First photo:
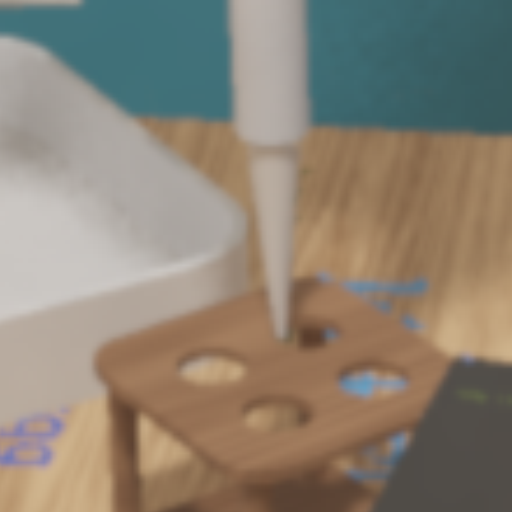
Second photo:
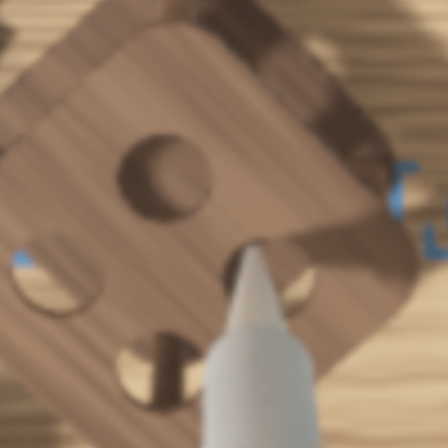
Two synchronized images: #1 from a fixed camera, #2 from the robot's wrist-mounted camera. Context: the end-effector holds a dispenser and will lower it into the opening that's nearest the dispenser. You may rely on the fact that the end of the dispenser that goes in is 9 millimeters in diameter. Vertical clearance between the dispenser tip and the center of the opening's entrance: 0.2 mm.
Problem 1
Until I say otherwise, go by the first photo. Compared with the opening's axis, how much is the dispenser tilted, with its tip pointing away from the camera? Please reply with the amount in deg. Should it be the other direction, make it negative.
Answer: 0
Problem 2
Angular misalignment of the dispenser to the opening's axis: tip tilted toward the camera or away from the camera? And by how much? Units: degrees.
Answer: 0°
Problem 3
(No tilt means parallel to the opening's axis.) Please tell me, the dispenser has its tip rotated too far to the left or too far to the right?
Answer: Too far to the right.
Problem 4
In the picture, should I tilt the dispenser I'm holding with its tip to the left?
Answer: Yes
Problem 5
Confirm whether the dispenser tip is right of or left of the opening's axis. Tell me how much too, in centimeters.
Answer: Left, 0.4 cm
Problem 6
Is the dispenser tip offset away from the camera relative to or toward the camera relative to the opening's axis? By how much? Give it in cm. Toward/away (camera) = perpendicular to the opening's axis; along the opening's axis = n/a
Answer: Toward, 0.1 cm
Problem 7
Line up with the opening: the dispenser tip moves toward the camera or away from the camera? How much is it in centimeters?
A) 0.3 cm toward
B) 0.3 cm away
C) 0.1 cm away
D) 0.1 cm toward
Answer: C
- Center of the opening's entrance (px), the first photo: x=306, y=332
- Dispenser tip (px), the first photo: x=281, y=335
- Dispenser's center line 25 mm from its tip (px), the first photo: x=275, y=198
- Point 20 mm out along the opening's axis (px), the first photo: x=305, y=223
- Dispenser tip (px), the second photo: x=253, y=252
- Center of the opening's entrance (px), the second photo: x=268, y=280
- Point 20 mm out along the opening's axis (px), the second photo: x=272, y=348
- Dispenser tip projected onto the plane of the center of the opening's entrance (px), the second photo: x=253, y=251
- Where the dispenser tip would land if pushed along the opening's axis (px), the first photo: x=281, y=336
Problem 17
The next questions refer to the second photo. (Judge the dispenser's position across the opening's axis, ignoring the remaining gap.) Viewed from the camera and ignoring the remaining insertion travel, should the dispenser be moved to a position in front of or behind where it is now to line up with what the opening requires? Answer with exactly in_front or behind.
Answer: behind
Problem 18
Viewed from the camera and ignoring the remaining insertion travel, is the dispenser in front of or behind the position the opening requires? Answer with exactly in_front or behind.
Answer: in_front
